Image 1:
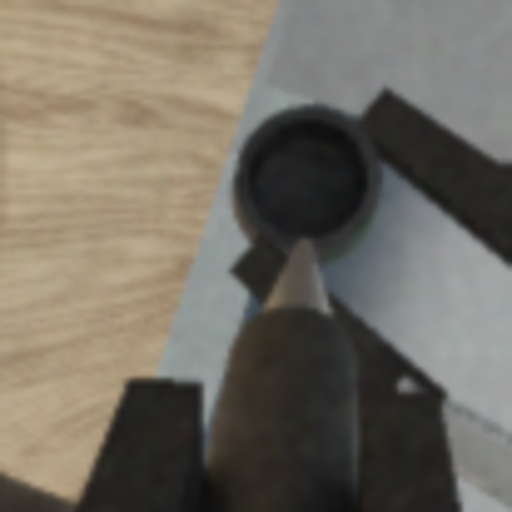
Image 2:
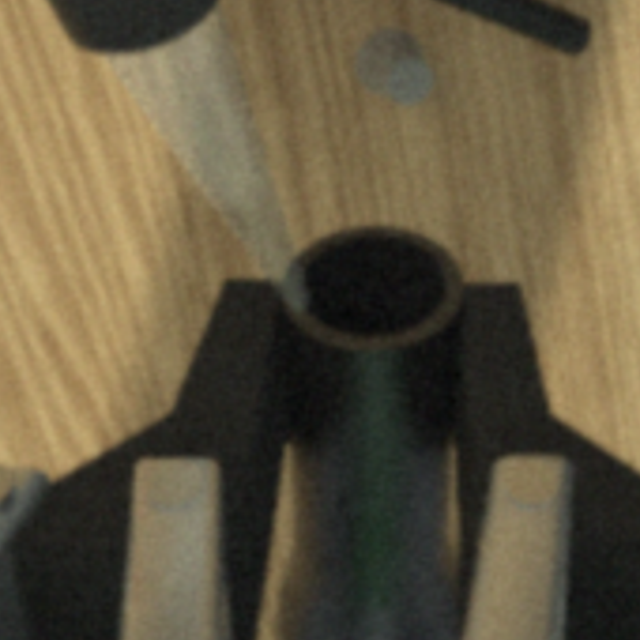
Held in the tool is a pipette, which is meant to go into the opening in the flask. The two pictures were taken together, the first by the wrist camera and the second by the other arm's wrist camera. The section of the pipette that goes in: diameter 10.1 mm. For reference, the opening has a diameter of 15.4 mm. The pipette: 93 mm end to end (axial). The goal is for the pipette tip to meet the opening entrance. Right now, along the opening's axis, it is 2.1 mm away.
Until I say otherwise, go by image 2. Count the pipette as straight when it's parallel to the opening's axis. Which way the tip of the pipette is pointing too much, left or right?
It points too much to the right.
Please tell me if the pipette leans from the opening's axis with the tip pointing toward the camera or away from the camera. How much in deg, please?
Away, 9 degrees
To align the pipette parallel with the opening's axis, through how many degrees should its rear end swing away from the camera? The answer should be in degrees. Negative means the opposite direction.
9
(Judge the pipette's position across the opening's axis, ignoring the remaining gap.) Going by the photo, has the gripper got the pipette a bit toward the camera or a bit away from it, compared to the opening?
A bit toward the camera, 5 mm.
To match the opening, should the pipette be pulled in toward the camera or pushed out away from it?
Pushed out
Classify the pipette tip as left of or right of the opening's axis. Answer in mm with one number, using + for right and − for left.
-7
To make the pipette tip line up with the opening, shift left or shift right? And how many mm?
Right, 7 mm
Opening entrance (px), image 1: (308, 178)
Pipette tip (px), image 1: (304, 246)
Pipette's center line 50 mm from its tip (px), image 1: (288, 405)
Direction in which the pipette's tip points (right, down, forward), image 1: [-0.07, -0.20, 0.98]
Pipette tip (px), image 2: (300, 303)
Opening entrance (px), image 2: (373, 284)
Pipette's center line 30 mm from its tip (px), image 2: (192, 89)
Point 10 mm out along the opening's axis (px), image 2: (374, 209)
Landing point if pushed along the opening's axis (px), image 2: (300, 319)
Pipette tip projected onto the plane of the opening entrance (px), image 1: (303, 246)
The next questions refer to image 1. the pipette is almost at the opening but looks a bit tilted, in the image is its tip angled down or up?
its tip is angled up.
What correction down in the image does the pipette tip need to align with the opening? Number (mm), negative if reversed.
-9
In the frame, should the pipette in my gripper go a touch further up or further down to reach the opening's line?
up
